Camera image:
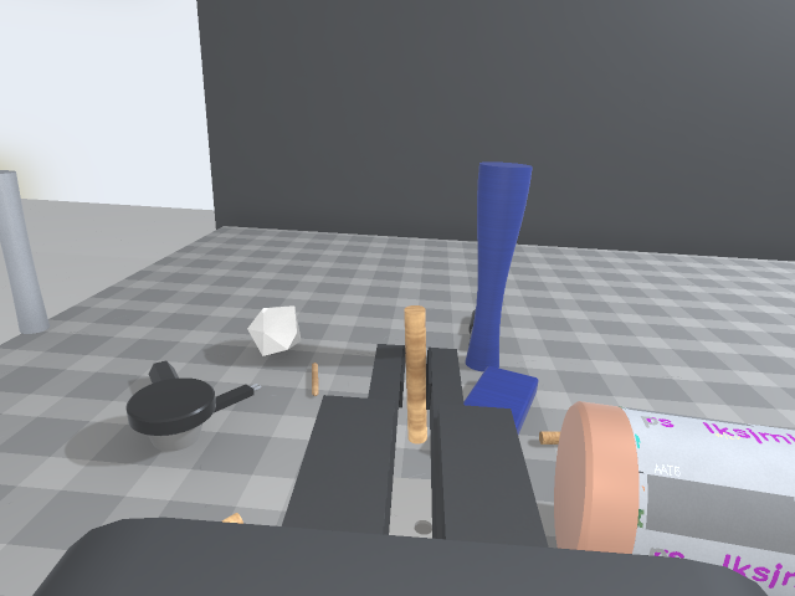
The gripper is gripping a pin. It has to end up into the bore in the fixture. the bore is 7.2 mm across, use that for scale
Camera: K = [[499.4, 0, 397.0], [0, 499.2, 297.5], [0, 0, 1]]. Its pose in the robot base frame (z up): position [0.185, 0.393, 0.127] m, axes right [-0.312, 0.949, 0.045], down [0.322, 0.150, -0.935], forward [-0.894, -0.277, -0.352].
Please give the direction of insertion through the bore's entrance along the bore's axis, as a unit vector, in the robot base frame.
[0.00, 0.00, -1.00]
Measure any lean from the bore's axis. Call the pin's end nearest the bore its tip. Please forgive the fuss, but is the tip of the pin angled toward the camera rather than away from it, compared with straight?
No
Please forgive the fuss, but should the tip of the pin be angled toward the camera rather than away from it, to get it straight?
Yes
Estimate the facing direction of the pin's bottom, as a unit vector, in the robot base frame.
[-0.05, 0.06, -1.00]
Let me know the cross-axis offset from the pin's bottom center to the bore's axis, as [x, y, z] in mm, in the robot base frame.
[-0.1, 4.7, 0.0]
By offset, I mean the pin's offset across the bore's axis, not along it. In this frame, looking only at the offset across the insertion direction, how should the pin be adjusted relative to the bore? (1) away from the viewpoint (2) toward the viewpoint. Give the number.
2
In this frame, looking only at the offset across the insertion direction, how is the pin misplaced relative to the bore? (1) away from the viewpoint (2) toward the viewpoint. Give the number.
1
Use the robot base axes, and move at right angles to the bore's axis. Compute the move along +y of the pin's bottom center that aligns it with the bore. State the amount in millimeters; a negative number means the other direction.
5
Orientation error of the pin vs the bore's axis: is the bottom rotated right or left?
Right
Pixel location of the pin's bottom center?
(417, 437)
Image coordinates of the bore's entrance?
(423, 527)
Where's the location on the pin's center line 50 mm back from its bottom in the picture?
(414, 309)
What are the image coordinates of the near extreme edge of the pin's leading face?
(417, 443)
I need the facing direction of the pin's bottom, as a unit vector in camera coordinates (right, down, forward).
[0.03, 0.93, 0.38]
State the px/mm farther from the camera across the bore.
2.0
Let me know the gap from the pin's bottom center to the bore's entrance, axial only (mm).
40 mm
